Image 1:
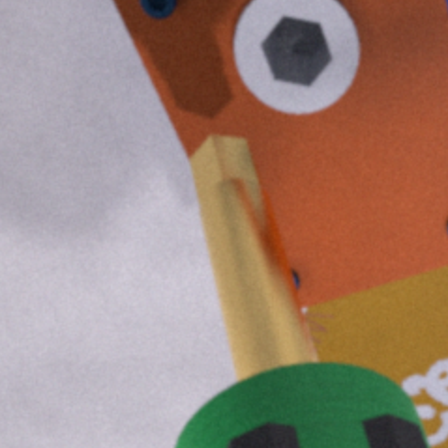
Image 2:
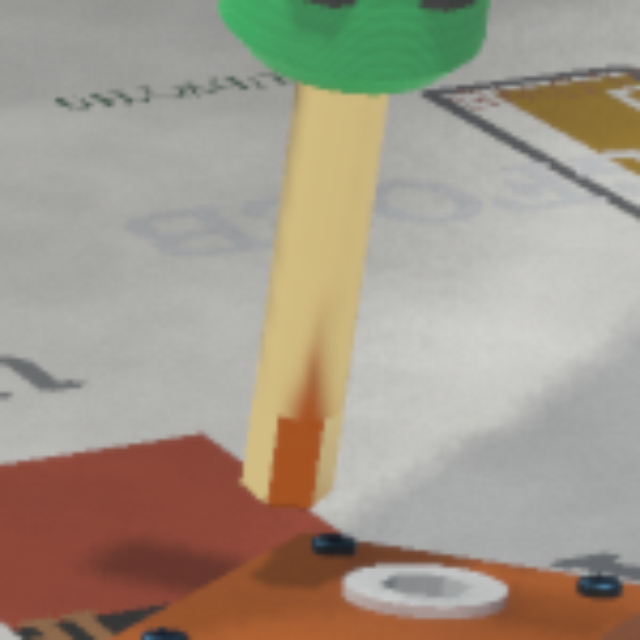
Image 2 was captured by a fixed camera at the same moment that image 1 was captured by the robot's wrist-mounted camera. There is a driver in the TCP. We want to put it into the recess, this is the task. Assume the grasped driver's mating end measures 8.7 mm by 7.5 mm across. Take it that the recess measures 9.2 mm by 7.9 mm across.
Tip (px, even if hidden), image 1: [222, 161]
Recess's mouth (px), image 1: [296, 52]
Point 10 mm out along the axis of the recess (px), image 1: [293, 83]
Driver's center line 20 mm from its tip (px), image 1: [249, 262]
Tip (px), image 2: [286, 491]
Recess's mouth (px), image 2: [426, 585]
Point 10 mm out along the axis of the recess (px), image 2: [432, 483]
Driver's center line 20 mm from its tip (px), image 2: [312, 303]
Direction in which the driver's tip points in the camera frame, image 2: [-0.13, 0.88, 0.46]
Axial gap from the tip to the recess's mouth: 0.9 cm
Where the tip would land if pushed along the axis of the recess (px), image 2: [281, 581]
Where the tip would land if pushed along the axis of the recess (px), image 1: [228, 131]
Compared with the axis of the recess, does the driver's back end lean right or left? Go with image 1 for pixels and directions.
Right
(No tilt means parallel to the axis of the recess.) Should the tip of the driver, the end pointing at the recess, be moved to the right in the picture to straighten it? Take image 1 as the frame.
Yes
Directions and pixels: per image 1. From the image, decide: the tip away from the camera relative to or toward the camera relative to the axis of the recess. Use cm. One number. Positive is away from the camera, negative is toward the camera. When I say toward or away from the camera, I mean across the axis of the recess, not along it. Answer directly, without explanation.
1.2
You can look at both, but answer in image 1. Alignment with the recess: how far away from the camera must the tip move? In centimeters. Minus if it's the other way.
-1.2
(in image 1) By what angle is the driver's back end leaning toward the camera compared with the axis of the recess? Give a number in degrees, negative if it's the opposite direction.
-6.3
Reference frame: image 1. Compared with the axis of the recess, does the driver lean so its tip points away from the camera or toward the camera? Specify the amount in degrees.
6.3° toward
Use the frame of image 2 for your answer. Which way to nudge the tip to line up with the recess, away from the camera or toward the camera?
Away
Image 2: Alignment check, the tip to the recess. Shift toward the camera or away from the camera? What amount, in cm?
0.2 cm away
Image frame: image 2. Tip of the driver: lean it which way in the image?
Right
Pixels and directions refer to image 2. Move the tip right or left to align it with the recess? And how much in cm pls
1.4 cm right
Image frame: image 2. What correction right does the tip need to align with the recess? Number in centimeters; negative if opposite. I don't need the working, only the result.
1.4
